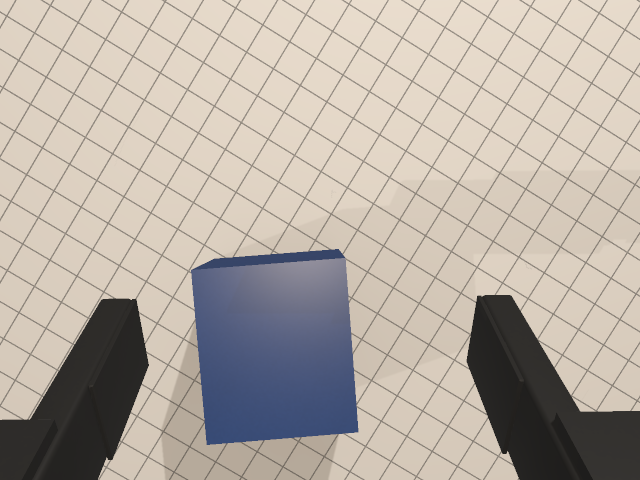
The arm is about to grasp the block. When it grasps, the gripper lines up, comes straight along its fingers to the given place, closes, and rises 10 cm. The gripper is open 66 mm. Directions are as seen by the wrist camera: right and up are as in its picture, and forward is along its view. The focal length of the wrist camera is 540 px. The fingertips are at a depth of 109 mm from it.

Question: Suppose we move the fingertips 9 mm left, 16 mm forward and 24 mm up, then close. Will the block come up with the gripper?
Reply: No

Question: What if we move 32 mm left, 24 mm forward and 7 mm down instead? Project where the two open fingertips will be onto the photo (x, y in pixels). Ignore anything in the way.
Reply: [46, 343] and [316, 340]

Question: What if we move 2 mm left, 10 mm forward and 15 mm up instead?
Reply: [149, 254] and [450, 251]

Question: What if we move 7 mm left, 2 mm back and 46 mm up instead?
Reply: [104, 100] and [437, 99]
